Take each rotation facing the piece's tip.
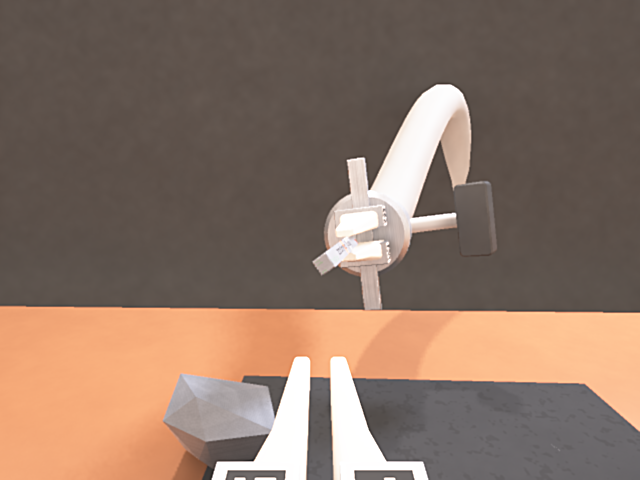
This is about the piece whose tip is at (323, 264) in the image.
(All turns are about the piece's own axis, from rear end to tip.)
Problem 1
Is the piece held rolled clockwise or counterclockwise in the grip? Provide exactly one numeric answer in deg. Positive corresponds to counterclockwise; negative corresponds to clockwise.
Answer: 29
